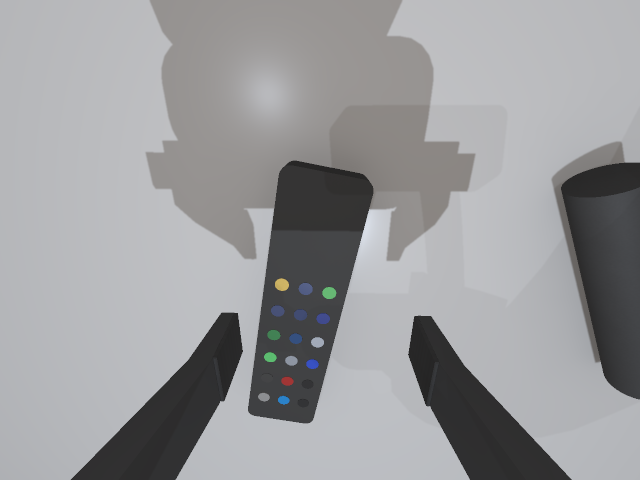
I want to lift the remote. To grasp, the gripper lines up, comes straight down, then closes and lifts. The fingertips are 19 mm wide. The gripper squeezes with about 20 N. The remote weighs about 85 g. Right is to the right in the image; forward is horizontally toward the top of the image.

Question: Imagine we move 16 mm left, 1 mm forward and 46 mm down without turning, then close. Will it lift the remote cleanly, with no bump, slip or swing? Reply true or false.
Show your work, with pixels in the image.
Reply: Open fingertips: [235, 272] and [357, 274]
Their height above the table: 6 mm
Way in: clear.
The fingers overlap it by 11 mm from their tips.
Width at the pads: 43 mm
Once gripped, the pads press on it about 5° from head-on.
Weight: about 85 g
Center of mass: [300, 311], 23 mm horizontally from the middle of where it's gripped
The pads can hold that.
Answer: true

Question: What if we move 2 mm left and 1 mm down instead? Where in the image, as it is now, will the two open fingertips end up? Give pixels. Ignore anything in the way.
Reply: [236, 329] and [404, 333]

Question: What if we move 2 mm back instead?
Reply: [240, 337] and [408, 340]

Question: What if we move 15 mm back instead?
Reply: [244, 362] and [406, 366]

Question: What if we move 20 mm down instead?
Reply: [253, 302] and [398, 305]
